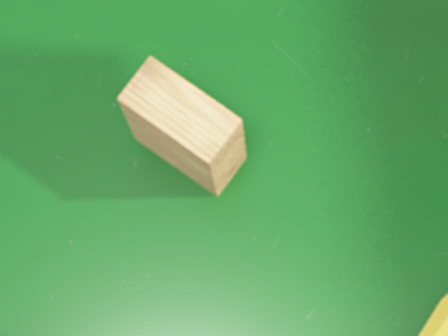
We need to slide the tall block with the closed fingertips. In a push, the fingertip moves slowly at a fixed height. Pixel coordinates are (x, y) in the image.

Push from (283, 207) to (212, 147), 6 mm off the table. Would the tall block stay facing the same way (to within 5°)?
No.
